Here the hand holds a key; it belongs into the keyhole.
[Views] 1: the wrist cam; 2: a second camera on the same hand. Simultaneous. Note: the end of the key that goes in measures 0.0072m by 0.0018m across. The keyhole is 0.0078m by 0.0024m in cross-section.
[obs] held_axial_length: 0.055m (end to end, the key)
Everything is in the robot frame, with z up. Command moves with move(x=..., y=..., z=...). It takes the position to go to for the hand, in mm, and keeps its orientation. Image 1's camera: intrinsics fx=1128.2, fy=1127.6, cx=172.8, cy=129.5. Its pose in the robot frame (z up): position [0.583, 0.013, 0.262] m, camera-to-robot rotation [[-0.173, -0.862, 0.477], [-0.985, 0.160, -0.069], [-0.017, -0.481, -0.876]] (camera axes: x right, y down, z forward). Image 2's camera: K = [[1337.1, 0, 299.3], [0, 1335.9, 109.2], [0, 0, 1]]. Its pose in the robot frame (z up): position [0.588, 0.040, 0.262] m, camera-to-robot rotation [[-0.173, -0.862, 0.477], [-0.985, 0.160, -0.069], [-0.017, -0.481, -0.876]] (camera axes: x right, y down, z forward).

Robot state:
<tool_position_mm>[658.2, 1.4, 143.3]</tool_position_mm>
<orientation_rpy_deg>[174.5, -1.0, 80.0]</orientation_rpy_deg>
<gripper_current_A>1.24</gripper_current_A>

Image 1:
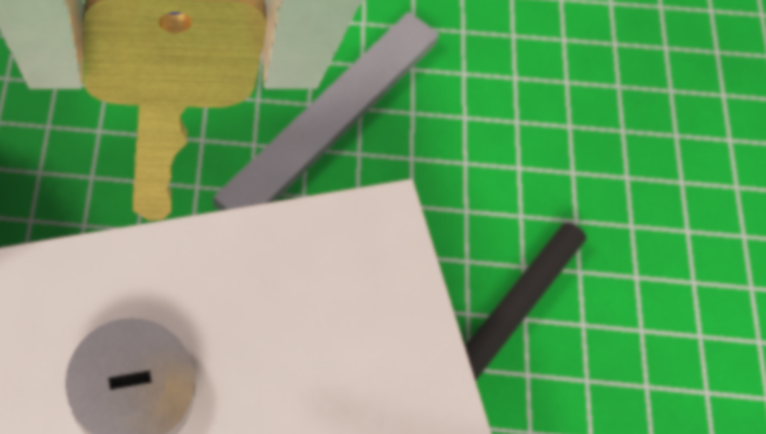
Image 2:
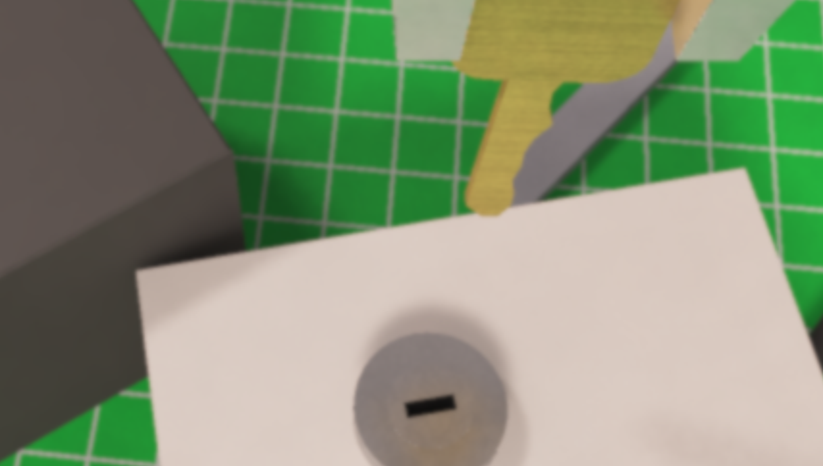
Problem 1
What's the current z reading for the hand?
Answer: 143.3
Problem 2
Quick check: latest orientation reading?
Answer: [174.5, -1.0, 80.0]
